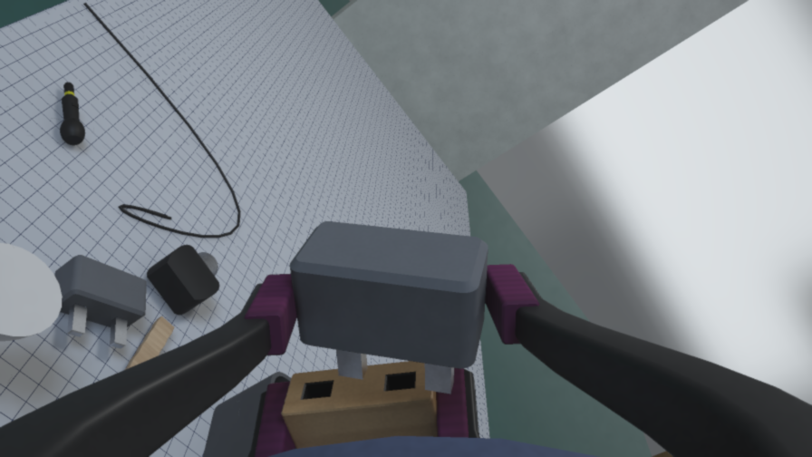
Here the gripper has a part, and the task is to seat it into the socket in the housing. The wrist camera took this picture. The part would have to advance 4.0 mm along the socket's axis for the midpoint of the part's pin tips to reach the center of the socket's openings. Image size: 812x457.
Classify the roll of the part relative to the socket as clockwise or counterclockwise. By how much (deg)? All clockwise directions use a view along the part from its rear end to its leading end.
10.9 degrees clockwise
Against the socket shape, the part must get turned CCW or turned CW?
CCW
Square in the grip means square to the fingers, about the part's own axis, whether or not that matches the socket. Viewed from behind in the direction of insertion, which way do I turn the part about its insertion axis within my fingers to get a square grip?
Anticlockwise
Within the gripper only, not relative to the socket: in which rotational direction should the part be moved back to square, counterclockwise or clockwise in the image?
Counterclockwise
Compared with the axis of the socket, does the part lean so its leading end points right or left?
Left
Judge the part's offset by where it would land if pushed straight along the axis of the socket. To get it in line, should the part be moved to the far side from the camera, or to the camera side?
To the far side from the camera, 6.6 mm.
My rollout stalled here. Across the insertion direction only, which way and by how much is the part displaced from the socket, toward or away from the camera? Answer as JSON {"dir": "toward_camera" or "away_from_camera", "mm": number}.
{"dir": "toward_camera", "mm": 6.6}
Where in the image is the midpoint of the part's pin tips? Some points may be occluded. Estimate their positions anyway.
[395, 380]
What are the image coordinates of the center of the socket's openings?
[358, 385]
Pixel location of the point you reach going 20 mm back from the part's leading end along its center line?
[393, 316]
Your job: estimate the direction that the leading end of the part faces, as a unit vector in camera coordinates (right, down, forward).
[0.02, 0.86, 0.51]
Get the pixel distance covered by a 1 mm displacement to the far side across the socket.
2.7
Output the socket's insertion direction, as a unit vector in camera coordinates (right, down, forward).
[0.19, 0.84, 0.51]
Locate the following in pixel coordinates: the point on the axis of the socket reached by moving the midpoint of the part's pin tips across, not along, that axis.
[354, 374]
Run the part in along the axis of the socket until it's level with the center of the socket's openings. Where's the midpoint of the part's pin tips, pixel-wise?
[398, 391]
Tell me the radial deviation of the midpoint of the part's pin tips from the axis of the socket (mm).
11.4
